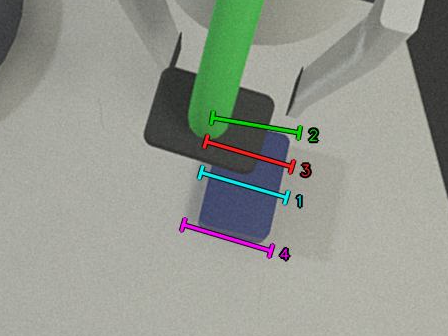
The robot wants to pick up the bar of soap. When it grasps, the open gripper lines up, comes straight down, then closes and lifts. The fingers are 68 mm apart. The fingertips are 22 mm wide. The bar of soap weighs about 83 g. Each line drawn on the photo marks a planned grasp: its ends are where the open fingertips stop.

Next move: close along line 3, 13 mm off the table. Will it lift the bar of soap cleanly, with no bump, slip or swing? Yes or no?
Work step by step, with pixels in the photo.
Open fingertips: (206, 141) and (291, 166)
Way in: clear.
The fingers overlap it by 11 mm from their tips.
Width at the pads: 53 mm
Once gripped, the pads press on it head-on.
Weight: about 83 g
Center of mass: (243, 182), 23 mm horizontally from the middle of where it's gripped
The pads can hold that.
Answer: Yes
